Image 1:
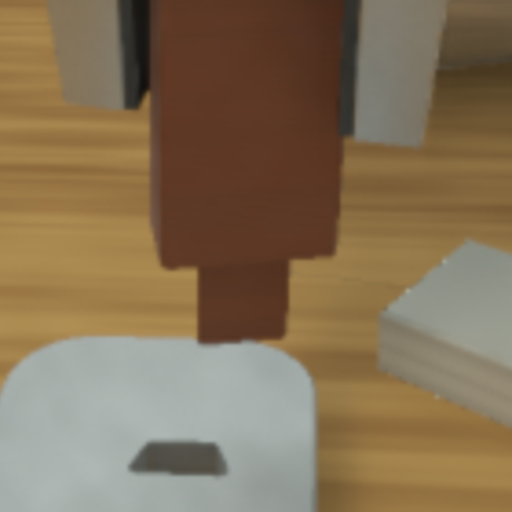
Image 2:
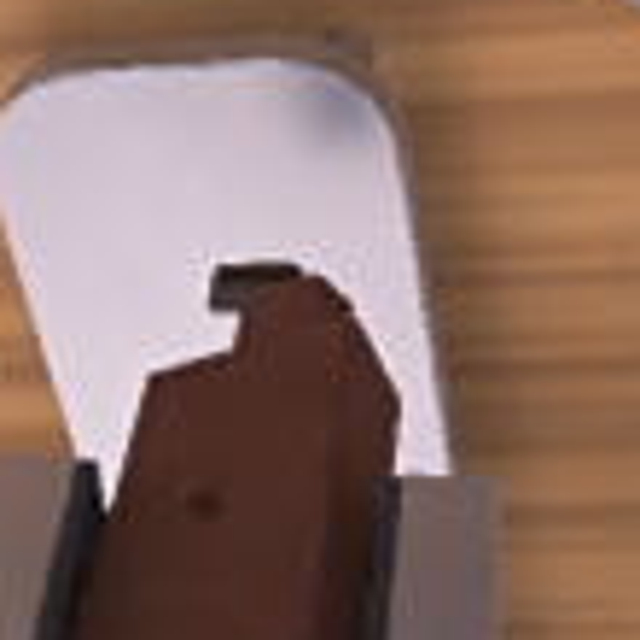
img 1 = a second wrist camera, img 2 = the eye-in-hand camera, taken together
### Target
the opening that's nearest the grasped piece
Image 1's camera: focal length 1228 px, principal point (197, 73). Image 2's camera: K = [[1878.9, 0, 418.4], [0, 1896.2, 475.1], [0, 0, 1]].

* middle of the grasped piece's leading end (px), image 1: (238, 330)
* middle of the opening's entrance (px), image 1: (180, 457)
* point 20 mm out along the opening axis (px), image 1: (172, 293)
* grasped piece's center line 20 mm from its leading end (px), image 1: (244, 161)
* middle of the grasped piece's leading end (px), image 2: (291, 302)
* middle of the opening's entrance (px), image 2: (260, 287)
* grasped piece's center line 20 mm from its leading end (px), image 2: (258, 468)
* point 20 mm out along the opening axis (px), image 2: (214, 433)
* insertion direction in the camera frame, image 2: [0.11, -0.64, 0.76]
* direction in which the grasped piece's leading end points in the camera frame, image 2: [0.07, -0.65, 0.75]
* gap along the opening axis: 11.6 mm
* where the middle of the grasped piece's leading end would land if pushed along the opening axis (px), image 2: (314, 222)
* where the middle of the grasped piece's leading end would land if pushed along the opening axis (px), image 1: (241, 420)
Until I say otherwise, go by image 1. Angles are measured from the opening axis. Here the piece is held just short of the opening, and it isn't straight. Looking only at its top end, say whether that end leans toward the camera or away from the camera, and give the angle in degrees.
Toward the camera, 1.6°
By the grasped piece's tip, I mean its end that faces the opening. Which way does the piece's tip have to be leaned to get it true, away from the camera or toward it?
Toward
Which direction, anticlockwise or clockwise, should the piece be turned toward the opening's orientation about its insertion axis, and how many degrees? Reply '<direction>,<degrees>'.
clockwise,14.7
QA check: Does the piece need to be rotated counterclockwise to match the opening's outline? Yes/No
No
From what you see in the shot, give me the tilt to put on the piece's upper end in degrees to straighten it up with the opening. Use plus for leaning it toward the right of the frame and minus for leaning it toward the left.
-2.5°
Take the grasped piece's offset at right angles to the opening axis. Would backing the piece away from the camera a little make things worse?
Yes
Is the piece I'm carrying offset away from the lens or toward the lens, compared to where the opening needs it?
It's offset away from the lens.
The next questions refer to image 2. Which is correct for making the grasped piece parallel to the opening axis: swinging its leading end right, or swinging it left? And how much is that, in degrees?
right, 3.0°
